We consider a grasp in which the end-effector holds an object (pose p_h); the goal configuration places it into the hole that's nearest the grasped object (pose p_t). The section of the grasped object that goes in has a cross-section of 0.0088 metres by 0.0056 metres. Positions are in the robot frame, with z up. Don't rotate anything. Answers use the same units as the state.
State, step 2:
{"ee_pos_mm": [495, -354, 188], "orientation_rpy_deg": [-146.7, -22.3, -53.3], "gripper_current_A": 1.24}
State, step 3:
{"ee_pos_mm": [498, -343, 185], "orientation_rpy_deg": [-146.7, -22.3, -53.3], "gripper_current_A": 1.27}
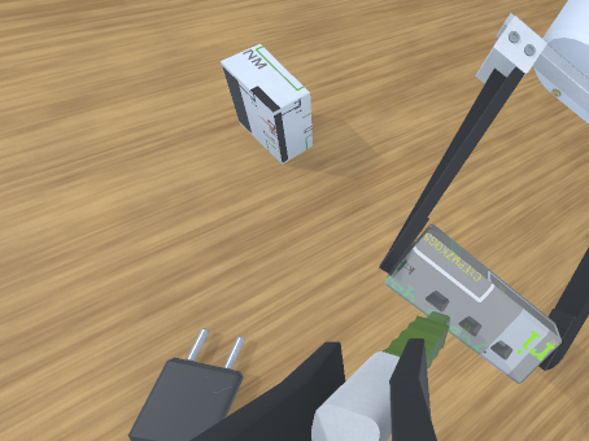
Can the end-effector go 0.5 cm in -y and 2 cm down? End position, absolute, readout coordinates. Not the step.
[498, -348, 165]
